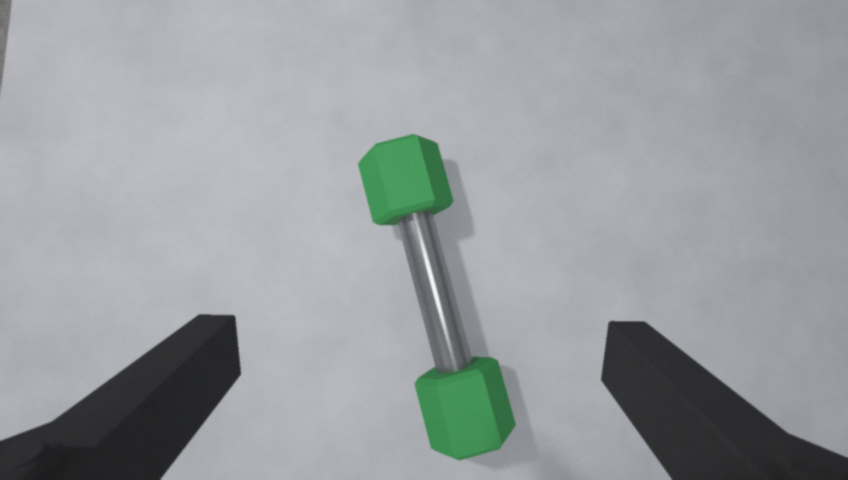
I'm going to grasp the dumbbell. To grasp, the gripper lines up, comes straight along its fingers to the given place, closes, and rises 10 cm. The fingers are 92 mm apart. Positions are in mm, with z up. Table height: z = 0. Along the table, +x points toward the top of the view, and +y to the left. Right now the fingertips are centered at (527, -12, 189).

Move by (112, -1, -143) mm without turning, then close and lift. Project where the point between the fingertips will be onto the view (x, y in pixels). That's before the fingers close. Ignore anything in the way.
(423, 128)

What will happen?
A finger catches its edge, and pushes it aside.
